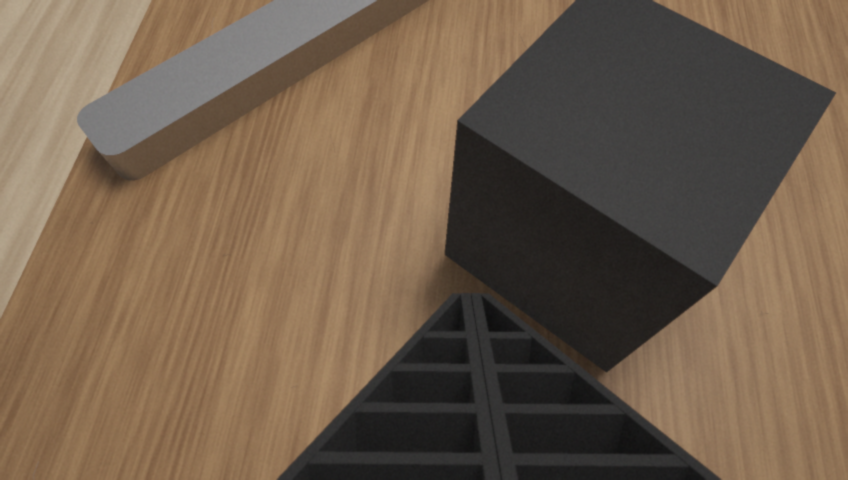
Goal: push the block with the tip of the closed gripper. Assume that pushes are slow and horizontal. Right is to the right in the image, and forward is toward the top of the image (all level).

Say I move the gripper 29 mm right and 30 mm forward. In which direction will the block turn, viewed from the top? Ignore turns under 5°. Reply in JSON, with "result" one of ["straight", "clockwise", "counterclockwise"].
{"result": "straight"}

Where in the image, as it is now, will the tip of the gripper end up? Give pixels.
(590, 196)
